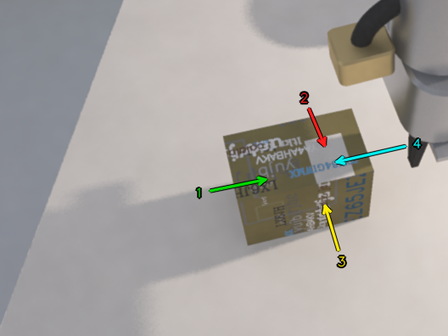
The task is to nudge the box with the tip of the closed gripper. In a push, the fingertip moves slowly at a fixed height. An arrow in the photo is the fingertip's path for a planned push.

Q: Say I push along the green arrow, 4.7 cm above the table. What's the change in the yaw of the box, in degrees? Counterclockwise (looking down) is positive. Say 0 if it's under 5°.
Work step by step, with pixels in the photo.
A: The push goes from [210, 190] to [265, 179].
In the photo, it goes mostly right.
The center of mass is at [298, 177]. Projected to the push's height, it's at [298, 172].
The push's line passes through the center of mass.
Pushing right, through the center of mass, slides it with almost no turn.
Answer: 0
